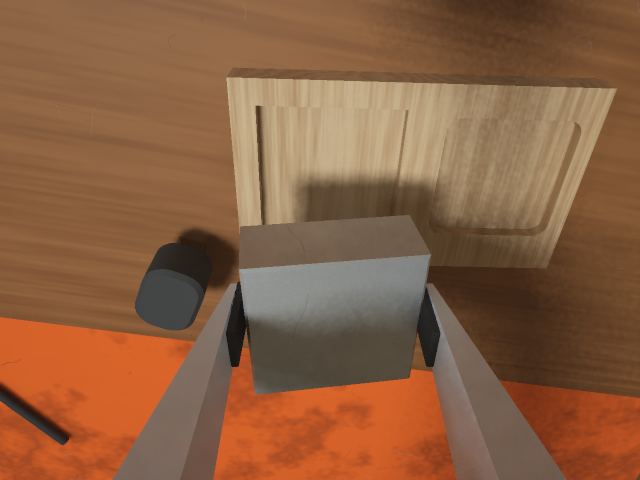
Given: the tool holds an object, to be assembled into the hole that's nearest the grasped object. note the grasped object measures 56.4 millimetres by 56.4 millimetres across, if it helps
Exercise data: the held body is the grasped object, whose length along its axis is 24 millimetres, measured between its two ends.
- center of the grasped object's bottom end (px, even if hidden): (325, 284)
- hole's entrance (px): (329, 177)
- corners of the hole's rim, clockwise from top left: (255, 105), (408, 109), (390, 237), (262, 234)
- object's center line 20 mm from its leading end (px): (333, 323)
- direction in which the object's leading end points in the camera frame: [-0.13, -0.56, 0.82]
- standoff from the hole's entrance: 42.2 mm
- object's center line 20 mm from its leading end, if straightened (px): (326, 322)
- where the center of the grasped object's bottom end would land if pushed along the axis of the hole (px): (324, 223)

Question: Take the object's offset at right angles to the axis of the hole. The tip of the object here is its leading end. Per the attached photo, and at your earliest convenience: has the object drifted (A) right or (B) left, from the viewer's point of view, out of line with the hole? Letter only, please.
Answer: B

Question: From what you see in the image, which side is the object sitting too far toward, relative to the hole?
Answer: The left

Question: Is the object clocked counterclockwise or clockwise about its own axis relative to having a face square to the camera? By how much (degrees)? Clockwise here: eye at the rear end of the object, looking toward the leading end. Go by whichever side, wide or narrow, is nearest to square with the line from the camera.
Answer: clockwise, 9.6 degrees

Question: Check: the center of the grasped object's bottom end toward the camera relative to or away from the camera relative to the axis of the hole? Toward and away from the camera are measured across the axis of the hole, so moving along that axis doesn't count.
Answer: away

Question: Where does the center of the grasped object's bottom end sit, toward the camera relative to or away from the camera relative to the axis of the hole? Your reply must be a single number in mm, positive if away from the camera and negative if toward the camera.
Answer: 22.5

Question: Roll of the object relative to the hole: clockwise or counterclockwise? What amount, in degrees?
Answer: counterclockwise, 1.6 degrees

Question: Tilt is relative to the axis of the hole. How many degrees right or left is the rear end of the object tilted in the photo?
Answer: 7.3° right.

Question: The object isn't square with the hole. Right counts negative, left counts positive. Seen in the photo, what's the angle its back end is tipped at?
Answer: -7.3°
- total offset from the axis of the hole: 22.6 mm
